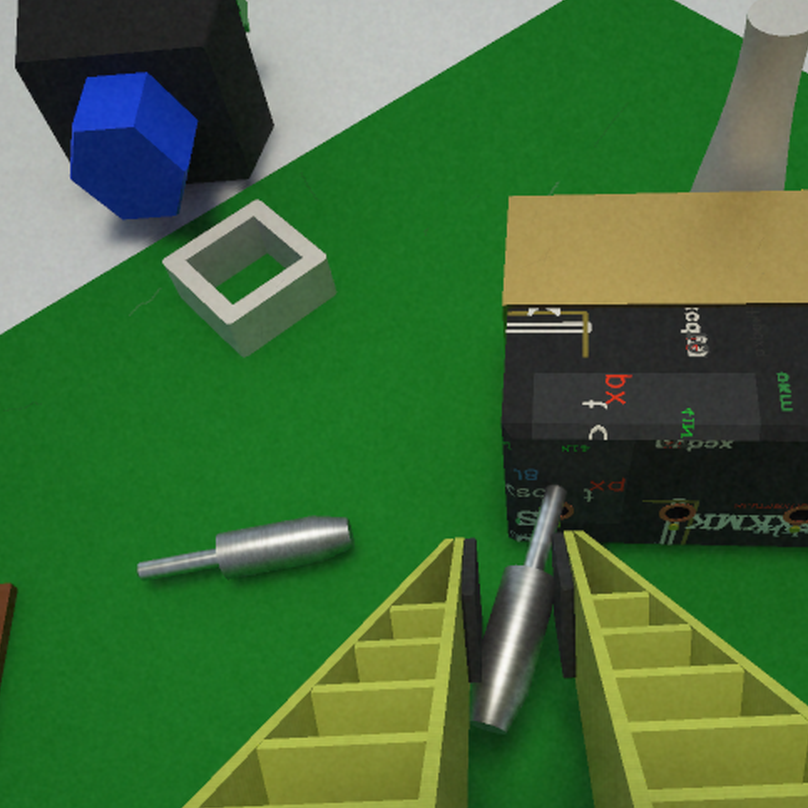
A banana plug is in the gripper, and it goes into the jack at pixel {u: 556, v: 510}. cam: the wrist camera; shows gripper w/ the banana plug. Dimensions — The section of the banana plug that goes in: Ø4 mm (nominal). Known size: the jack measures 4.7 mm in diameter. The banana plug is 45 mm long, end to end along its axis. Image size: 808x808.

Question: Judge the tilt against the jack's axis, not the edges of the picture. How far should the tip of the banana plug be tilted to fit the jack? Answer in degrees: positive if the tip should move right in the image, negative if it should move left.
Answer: -13°
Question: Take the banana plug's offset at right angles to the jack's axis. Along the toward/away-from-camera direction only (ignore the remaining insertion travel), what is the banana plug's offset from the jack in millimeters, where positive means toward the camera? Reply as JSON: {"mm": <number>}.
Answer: {"mm": 10}
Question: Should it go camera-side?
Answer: No.
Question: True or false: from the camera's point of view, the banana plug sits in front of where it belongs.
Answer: True
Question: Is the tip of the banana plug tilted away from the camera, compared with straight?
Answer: No
